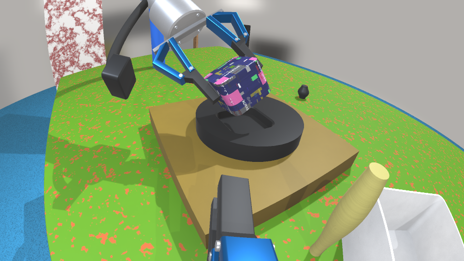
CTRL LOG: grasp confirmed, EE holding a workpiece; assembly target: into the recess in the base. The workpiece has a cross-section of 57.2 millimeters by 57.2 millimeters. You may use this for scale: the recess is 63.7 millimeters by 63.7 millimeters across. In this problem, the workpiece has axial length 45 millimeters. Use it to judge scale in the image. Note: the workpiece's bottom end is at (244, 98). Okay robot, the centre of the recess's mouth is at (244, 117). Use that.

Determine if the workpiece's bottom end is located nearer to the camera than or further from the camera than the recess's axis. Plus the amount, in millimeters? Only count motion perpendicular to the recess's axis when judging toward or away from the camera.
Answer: Hard to tell from this view: probably between 4.0 mm nearer and 9.0 mm further. I'd look again from closer, or from another side.
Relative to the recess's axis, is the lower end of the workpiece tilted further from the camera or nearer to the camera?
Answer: further
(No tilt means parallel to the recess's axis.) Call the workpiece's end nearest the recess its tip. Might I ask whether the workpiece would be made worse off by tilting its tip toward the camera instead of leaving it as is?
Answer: No
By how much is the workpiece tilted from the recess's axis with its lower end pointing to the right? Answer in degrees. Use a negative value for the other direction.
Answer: 29
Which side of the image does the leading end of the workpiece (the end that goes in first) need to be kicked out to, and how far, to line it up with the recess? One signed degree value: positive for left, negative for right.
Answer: 29°
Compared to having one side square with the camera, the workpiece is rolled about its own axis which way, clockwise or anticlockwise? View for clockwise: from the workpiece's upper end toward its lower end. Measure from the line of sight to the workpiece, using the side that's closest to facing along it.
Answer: anticlockwise
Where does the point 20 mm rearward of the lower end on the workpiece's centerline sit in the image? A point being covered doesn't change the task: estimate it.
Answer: (237, 85)
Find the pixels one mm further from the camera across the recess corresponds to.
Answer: 0.3
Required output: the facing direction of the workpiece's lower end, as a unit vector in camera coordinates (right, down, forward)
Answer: [0.45, 0.69, 0.57]
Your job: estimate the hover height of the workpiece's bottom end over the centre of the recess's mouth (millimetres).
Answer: 29.2
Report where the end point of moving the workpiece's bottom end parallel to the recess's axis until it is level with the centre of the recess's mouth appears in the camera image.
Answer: (242, 117)
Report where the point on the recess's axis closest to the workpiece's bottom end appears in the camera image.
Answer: (247, 98)
